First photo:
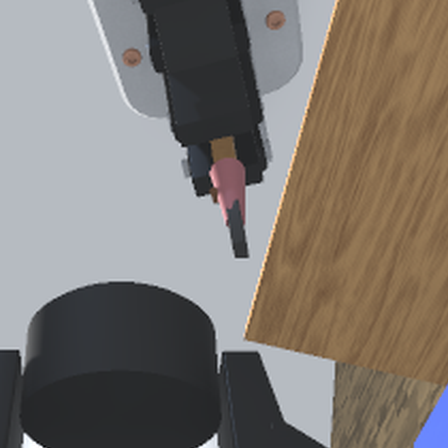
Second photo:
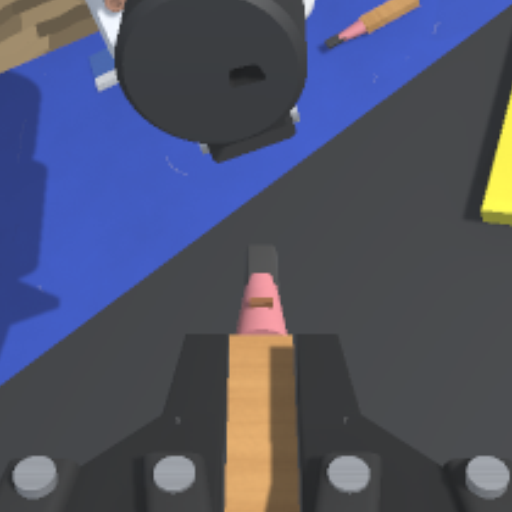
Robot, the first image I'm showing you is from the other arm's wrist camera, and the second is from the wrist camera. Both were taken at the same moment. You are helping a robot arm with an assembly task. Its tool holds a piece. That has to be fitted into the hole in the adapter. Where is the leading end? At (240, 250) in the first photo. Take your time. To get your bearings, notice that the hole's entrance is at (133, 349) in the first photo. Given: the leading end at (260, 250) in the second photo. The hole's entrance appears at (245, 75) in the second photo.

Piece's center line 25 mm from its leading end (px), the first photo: (224, 153)
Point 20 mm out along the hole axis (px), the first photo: (132, 255)
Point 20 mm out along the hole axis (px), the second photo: (242, 157)
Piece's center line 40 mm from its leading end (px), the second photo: (262, 468)
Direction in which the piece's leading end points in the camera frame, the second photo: [-0.01, -0.68, 0.73]
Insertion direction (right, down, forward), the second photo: [0.00, -0.71, 0.70]
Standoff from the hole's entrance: 19 mm
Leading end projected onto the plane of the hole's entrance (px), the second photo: (261, 171)
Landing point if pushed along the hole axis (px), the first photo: (249, 341)
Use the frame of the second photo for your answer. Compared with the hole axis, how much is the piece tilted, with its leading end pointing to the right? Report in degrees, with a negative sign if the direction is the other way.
-0.7
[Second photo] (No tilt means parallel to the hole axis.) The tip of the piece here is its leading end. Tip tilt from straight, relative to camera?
2.8° away from the camera.
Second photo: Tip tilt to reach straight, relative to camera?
2.8° toward the camera.
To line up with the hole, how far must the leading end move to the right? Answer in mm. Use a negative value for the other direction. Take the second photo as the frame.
-3
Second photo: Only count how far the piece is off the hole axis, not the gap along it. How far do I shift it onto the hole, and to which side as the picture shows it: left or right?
3 mm to the left
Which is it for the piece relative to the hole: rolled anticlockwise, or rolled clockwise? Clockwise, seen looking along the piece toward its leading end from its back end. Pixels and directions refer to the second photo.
Clockwise
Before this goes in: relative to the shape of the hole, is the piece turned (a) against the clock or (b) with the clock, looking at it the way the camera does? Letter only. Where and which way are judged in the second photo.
b
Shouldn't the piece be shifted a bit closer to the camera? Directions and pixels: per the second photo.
Yes
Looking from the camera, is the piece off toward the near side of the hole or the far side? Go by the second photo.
Far side
